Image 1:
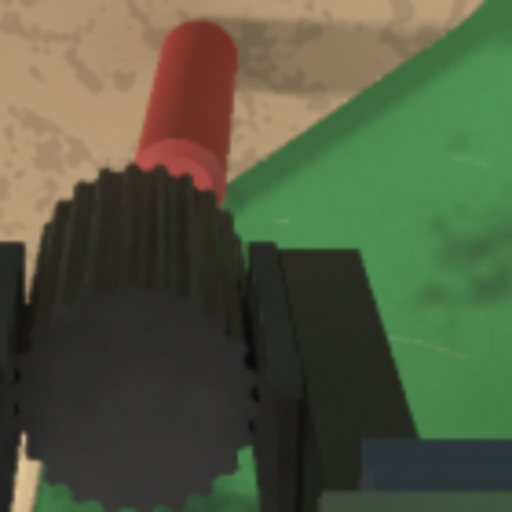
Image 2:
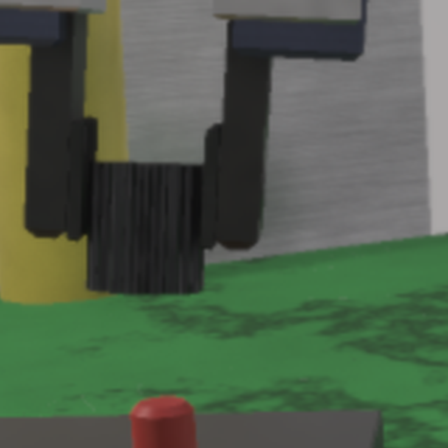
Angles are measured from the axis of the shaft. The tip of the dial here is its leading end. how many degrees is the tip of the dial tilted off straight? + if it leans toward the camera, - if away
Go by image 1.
-6°
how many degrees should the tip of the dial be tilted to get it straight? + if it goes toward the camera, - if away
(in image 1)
+6°
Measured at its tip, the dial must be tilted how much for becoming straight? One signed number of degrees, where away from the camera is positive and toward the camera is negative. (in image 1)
-6°
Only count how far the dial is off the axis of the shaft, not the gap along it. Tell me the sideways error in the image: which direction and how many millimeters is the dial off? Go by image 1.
Left, 1.8 mm
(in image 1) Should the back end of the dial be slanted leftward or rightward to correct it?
It should be slanted leftward.
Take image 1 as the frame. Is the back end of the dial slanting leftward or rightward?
It slants rightward.
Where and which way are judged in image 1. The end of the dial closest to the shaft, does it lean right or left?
It leans left.
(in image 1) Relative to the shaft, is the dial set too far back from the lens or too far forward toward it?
Too far forward toward the lens, 2.2 mm.
